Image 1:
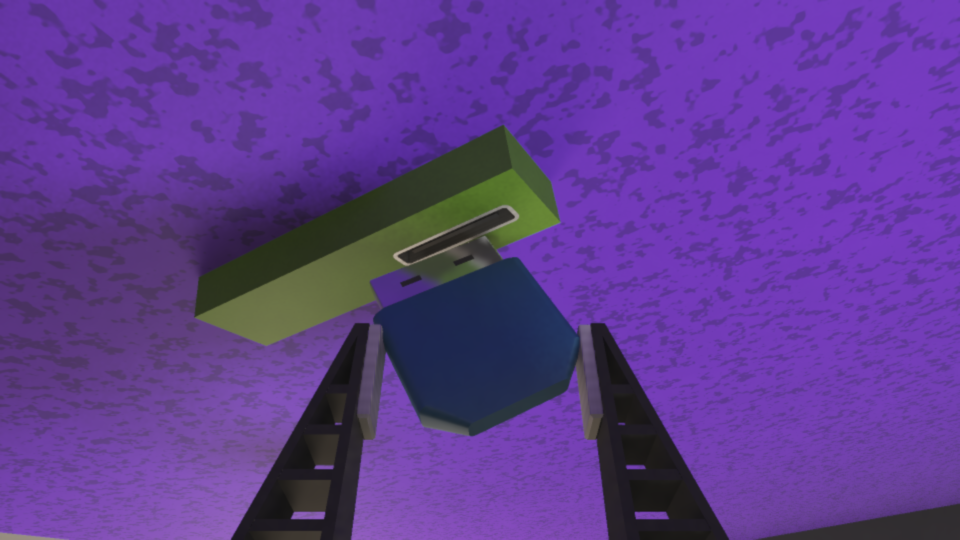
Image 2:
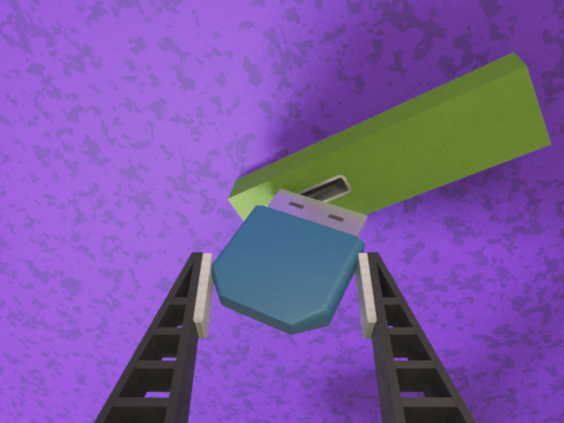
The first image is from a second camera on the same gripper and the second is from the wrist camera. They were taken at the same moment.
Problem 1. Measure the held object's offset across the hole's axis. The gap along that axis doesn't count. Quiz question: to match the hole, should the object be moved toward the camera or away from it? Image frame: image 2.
Away from it

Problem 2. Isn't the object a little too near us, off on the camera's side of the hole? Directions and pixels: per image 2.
Yes

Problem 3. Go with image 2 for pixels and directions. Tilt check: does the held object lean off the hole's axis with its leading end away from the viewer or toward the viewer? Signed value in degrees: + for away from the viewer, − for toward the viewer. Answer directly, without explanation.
-14

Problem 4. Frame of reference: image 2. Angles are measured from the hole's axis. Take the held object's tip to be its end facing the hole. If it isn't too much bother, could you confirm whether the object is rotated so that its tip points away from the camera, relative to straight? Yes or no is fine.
No

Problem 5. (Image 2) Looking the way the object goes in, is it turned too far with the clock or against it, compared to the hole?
With it

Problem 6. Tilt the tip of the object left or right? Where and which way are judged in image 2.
Left

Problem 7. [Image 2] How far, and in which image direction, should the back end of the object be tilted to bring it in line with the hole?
18° to the right
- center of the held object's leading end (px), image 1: [429, 263]
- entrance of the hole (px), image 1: [454, 236]
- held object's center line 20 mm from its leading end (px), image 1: [471, 329]
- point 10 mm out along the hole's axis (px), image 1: [459, 276]
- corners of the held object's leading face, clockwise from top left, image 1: [368, 280], [486, 234], [486, 248], [372, 293]
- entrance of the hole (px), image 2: [303, 200]
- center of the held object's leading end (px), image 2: [322, 206]
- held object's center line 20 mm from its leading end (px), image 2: [291, 256]
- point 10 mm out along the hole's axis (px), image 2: [299, 220]
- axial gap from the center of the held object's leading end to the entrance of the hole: 0.49 cm
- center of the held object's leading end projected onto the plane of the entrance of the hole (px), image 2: [323, 197]
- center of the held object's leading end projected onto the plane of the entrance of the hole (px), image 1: [428, 244]

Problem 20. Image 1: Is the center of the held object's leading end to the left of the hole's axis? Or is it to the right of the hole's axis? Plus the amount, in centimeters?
left, 0.59 cm

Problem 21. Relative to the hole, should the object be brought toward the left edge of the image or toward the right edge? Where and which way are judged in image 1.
It should be brought toward the right edge.
